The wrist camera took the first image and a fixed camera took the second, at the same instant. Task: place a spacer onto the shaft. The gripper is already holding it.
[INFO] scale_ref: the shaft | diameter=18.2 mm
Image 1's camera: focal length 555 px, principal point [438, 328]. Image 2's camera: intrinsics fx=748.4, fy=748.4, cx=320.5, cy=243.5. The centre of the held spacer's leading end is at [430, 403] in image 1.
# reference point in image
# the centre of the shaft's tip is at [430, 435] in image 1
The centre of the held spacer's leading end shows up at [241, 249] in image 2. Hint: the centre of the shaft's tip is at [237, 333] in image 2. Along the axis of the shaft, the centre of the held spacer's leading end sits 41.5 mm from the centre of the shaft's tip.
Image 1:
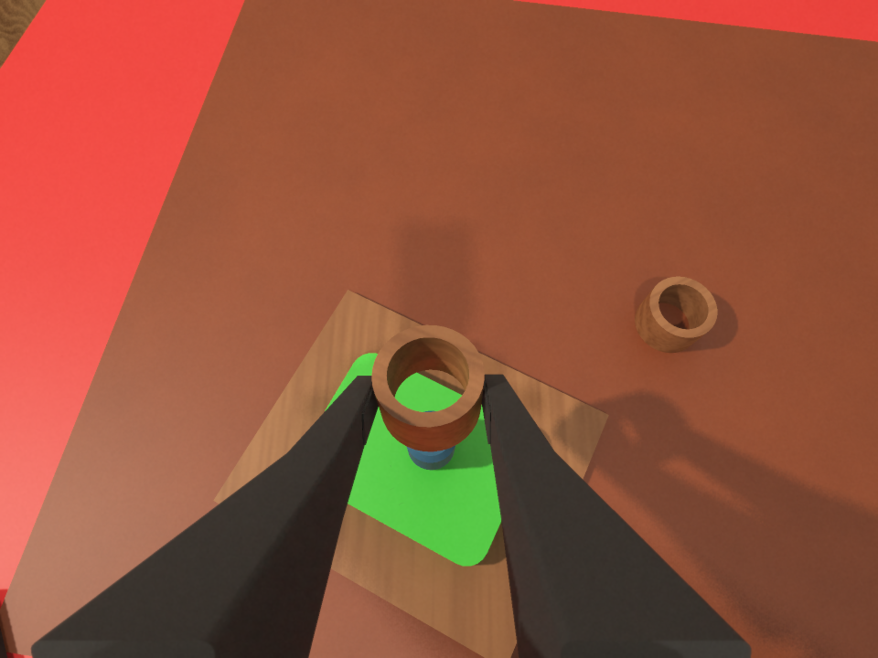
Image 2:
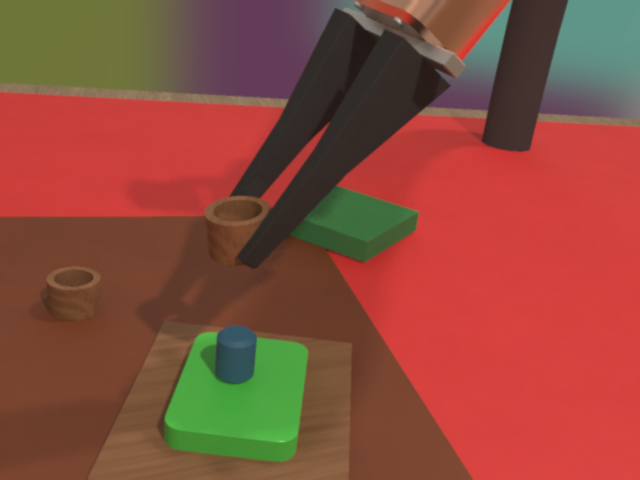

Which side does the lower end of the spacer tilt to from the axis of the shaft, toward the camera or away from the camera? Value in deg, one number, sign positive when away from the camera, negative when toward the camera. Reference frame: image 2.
5
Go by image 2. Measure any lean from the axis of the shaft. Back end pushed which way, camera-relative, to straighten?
Away from the camera.
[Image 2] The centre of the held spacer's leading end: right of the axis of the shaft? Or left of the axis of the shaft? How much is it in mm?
0.9 mm left
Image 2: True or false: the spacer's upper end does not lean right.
true
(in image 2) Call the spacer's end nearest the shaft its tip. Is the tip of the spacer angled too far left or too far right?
Too far right
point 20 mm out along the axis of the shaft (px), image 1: [430, 422]
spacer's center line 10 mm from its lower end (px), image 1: [429, 388]
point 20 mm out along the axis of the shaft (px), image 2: [240, 294]
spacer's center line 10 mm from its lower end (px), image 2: [239, 229]
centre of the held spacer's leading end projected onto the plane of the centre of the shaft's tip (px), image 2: [235, 333]
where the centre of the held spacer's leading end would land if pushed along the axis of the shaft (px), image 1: [431, 432]
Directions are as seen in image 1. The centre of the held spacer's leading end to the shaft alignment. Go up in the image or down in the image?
down
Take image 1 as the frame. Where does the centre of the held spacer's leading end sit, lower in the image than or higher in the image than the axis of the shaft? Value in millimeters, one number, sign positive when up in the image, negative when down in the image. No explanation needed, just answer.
0.9
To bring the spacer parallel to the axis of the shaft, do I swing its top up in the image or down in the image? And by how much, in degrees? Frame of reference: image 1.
8° down
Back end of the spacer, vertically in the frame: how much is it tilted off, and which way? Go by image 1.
8°, up
